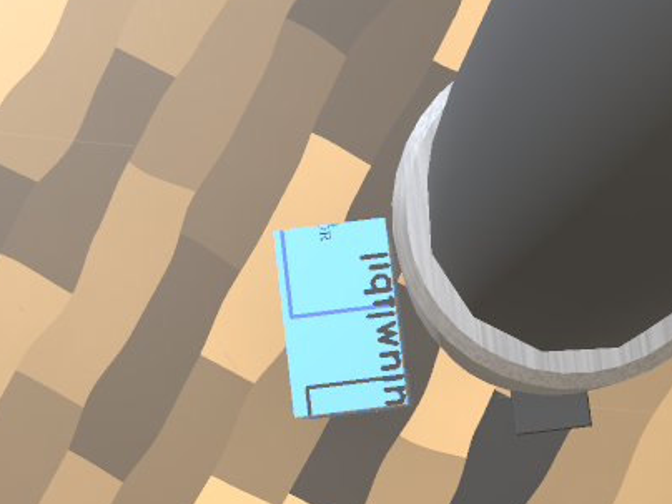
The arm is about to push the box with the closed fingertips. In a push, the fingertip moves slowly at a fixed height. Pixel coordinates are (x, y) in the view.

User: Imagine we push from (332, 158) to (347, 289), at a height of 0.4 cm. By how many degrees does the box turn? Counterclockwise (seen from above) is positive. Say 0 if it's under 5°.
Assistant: 0
